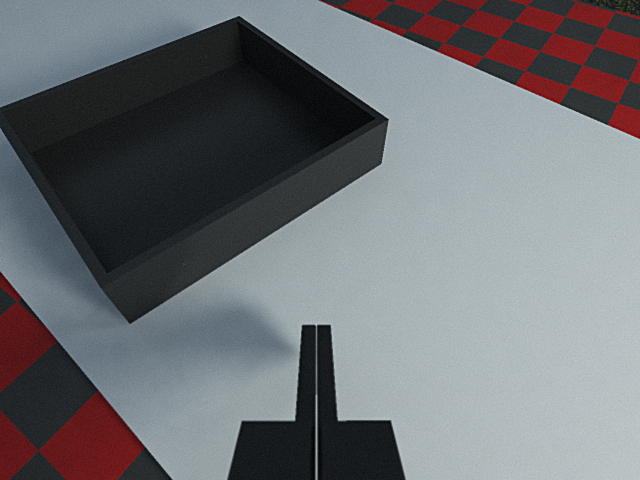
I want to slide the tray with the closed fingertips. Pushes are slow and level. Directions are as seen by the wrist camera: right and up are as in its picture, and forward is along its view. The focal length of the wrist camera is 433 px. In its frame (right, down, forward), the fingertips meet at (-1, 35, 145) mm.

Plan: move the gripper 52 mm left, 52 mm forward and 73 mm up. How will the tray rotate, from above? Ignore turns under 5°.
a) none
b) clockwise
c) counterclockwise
a
